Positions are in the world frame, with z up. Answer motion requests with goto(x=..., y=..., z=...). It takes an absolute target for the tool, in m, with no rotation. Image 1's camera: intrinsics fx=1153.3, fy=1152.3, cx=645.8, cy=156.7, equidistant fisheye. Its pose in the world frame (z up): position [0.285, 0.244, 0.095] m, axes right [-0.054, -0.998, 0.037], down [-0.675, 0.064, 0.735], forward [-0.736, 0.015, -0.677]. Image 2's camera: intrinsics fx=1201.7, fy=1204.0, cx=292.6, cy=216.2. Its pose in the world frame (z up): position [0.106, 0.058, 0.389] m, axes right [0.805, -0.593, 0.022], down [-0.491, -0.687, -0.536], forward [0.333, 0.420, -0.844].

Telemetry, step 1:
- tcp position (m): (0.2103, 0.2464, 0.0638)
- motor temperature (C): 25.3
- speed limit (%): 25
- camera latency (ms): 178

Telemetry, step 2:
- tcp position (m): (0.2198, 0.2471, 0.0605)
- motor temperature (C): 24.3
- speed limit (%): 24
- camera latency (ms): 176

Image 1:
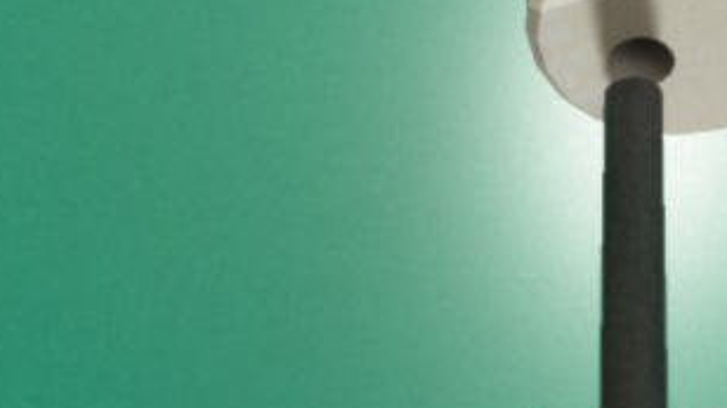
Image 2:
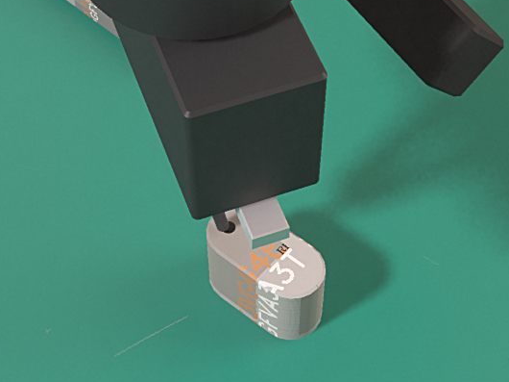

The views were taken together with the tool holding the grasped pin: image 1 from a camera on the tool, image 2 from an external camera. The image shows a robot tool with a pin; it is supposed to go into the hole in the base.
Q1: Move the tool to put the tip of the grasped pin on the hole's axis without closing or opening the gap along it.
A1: goto(x=0.2216, y=0.2464, z=0.0605)
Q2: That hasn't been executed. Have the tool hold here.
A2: goto(x=0.2198, y=0.2471, z=0.0605)
